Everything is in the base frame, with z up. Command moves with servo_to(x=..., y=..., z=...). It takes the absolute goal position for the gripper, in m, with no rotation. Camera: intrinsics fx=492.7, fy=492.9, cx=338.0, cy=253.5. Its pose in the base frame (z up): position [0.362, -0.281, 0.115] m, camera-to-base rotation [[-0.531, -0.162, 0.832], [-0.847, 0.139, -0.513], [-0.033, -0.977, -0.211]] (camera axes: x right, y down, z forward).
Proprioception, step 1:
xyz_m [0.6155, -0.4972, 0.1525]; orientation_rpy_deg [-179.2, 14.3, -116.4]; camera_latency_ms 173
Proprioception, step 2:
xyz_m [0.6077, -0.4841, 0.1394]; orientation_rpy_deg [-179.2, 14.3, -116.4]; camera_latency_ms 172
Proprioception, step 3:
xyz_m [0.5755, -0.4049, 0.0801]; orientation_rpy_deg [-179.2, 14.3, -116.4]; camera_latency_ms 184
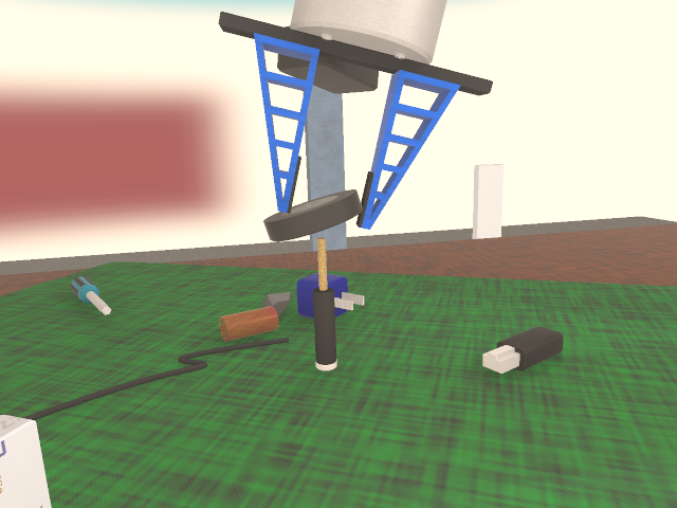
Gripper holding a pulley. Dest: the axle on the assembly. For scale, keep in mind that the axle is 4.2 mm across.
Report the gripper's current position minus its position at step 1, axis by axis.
[-0.0400, 0.0923, -0.0724]
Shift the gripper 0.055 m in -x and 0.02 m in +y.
servo_to(x=0.5205, y=-0.3849, z=0.0801)
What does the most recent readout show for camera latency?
184 ms
